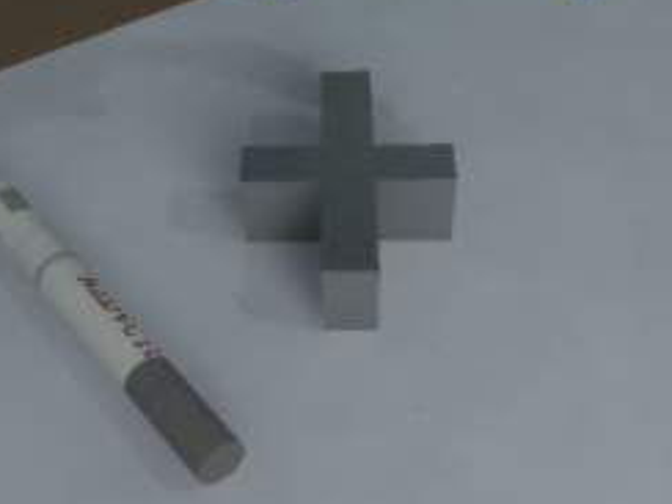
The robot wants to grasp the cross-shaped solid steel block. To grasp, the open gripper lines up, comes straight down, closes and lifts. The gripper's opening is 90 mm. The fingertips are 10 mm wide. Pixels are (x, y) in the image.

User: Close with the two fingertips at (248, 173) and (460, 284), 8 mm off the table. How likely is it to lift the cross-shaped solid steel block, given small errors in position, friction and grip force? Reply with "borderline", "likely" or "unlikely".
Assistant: likely
